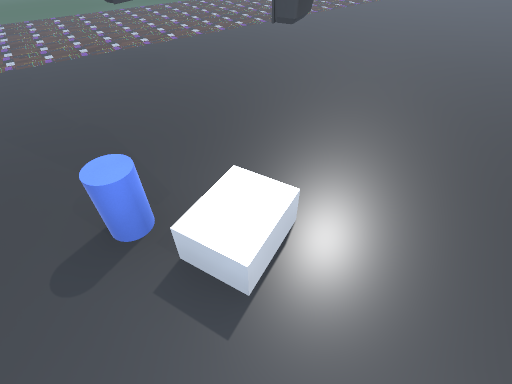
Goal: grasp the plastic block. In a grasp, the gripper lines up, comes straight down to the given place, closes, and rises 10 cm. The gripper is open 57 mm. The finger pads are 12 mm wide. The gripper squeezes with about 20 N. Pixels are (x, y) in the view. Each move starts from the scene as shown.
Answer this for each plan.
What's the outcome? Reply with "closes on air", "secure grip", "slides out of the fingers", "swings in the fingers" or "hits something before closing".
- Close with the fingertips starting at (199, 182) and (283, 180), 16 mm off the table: slides out of the fingers
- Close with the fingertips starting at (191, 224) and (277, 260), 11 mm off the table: secure grip
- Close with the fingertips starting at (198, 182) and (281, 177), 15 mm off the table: slides out of the fingers
